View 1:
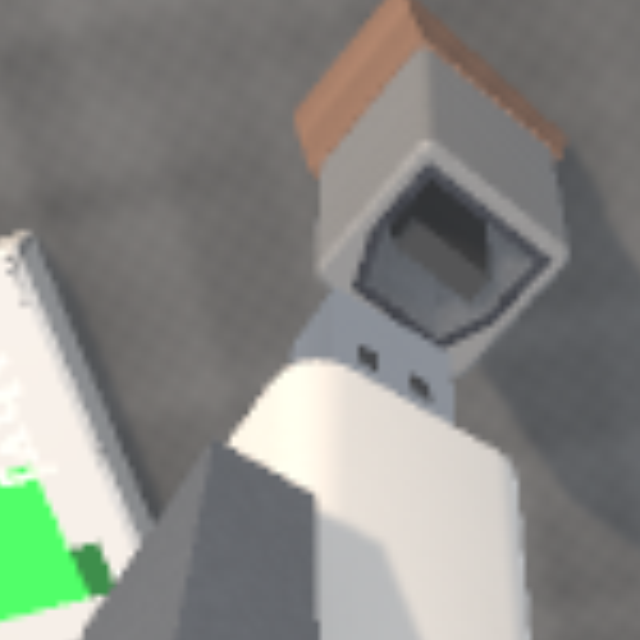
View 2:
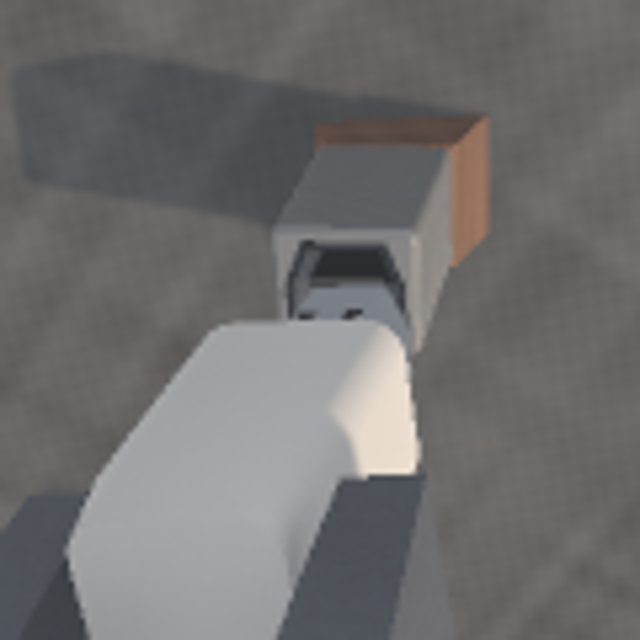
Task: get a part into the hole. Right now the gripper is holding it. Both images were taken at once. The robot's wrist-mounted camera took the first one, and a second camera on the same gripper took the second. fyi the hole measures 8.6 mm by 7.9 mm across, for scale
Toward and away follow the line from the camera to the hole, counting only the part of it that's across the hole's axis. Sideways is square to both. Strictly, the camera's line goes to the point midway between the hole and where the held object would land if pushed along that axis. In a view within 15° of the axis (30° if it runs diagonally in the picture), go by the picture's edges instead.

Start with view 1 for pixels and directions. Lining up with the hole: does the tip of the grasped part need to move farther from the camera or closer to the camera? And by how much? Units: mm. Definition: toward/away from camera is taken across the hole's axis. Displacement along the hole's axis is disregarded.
closer, 0.4 mm

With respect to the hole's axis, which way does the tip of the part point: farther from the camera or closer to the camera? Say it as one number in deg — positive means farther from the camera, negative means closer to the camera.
-6

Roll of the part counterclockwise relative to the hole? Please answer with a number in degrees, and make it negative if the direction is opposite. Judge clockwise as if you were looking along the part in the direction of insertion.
6

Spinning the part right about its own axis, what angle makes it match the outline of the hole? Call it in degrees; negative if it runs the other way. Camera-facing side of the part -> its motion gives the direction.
6

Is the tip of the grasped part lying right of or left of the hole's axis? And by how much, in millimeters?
left, 5.1 mm

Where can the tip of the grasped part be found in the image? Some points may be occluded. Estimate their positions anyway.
[359, 364]

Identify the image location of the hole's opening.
[442, 266]

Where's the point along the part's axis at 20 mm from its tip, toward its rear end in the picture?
[356, 577]

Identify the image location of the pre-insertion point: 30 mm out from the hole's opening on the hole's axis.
[455, 510]

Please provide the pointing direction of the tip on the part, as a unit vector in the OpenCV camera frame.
[0.00, -0.69, 0.72]

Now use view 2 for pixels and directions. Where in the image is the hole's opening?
[345, 293]

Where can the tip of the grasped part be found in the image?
[356, 330]

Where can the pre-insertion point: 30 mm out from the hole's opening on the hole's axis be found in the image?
[258, 501]

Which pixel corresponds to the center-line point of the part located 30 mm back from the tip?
[228, 536]

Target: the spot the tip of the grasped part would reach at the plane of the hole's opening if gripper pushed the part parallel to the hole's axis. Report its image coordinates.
[387, 255]

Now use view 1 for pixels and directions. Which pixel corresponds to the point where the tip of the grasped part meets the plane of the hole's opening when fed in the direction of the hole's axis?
[361, 273]

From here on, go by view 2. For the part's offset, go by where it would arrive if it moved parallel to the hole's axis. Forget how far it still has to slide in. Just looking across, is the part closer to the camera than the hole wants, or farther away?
closer

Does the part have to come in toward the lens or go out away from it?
out
